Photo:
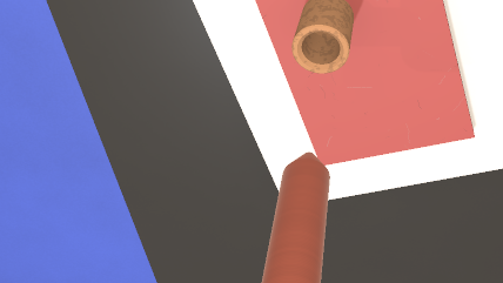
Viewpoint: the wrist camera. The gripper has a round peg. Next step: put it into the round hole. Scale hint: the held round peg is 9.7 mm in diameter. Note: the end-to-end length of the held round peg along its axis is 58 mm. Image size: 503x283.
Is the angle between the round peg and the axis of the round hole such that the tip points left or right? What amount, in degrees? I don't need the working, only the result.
Left, 2 degrees

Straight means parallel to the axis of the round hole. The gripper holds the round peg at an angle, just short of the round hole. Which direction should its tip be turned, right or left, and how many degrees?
Right, 2 degrees

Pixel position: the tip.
(309, 156)

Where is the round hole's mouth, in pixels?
(320, 50)

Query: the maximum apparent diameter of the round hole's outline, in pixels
39 px

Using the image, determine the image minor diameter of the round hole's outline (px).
32 px

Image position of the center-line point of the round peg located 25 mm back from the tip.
(294, 259)

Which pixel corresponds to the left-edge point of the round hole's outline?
(301, 46)

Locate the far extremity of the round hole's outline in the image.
(317, 66)

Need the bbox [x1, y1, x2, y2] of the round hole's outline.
[301, 33, 339, 66]

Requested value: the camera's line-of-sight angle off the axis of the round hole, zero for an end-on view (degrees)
34 degrees

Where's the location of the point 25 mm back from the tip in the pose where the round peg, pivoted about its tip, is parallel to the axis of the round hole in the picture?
(288, 259)

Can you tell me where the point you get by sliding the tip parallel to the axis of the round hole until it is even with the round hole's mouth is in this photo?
(329, 53)

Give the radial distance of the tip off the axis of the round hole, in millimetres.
2.7 mm

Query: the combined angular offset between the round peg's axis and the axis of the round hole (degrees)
2 degrees
